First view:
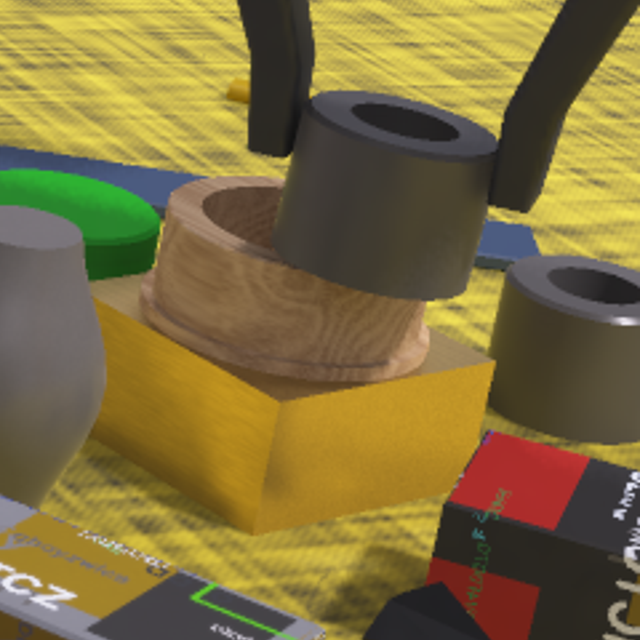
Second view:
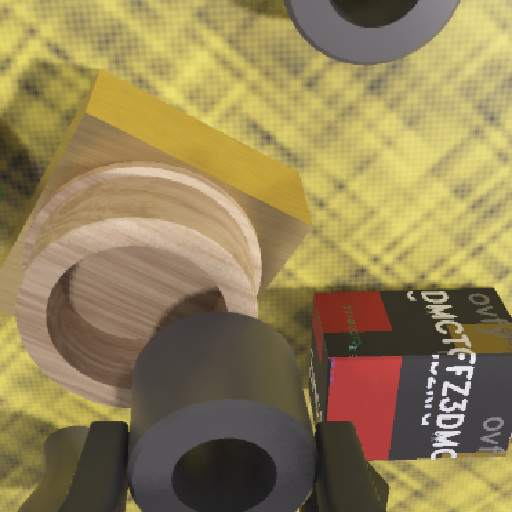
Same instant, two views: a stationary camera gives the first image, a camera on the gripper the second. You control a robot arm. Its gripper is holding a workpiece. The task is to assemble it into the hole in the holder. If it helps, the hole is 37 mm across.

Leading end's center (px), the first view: (368, 262)
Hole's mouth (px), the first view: (302, 222)
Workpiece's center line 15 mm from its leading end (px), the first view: (389, 182)
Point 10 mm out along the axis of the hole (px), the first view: (313, 171)
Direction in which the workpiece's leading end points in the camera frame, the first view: [-0.18, 0.93, 0.32]
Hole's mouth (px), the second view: (137, 321)
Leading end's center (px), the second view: (215, 379)
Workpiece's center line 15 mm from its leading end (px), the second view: (220, 431)
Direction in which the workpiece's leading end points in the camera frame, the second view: [-0.07, -0.44, 0.90]
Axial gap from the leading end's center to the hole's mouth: 1 mm
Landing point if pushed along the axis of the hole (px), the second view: (215, 375)
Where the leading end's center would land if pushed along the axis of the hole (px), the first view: (367, 268)
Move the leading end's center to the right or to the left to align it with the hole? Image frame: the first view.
Left
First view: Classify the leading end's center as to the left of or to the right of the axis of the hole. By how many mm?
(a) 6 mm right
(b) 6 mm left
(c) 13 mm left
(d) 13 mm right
d
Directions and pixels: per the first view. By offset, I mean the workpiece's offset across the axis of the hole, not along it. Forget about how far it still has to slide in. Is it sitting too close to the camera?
Yes
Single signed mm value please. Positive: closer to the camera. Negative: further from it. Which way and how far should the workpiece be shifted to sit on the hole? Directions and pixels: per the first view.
-18
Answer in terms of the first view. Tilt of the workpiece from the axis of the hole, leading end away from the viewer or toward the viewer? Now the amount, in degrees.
Toward, 2°
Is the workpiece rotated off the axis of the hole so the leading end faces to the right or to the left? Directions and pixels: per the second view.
Left
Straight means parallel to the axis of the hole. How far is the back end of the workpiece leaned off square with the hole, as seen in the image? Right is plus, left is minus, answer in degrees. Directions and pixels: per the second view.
2°
